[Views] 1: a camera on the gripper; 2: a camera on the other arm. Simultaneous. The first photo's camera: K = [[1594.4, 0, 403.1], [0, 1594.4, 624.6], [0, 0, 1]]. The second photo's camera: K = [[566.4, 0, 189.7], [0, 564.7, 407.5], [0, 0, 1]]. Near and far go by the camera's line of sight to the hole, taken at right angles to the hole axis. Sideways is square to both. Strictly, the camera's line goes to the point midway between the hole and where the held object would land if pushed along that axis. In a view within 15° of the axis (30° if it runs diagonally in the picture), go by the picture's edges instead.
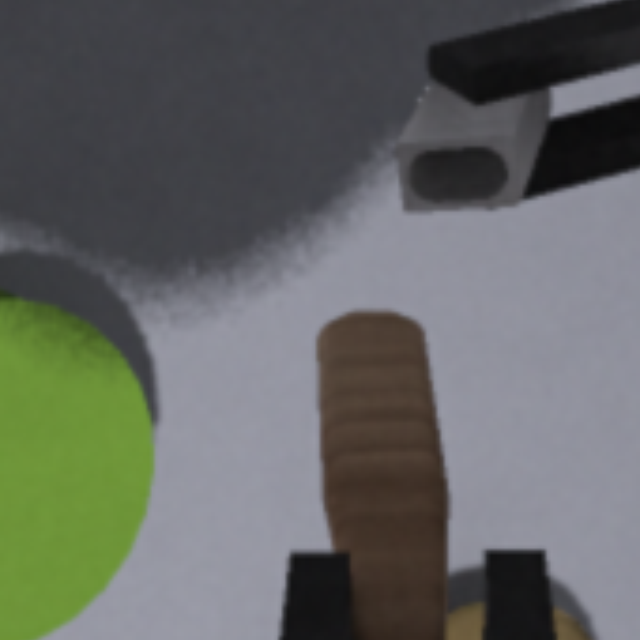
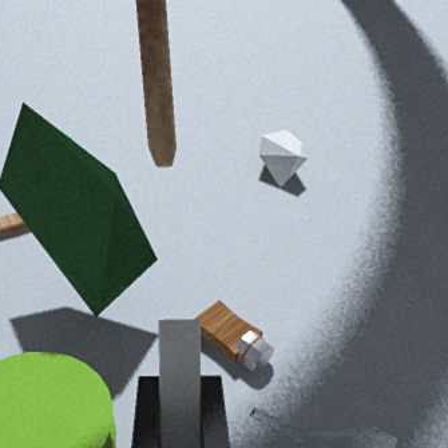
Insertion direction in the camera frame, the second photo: [0.01, 1.00, 0.06]
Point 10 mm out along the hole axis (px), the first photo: [444, 202]
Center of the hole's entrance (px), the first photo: [457, 175]
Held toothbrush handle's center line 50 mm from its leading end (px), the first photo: [393, 579]
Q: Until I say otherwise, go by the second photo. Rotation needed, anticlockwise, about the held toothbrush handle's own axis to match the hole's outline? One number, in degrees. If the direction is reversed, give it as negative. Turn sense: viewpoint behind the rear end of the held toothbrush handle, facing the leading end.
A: +8
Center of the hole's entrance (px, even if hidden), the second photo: [179, 322]
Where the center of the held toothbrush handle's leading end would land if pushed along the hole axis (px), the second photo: [166, 324]
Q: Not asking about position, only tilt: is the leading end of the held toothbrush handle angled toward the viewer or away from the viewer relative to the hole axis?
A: Away
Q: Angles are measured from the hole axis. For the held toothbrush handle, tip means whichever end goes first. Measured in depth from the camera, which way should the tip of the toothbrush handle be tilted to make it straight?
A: Toward the camera
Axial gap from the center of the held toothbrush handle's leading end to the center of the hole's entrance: 39 mm
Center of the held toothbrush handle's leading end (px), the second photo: [164, 165]
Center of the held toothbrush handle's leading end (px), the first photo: [369, 325]
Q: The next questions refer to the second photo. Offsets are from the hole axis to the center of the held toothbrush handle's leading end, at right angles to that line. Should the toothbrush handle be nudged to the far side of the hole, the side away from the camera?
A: No
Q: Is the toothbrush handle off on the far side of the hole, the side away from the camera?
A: Yes
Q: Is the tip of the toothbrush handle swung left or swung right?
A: It's swung right.
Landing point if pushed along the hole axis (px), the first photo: [428, 201]
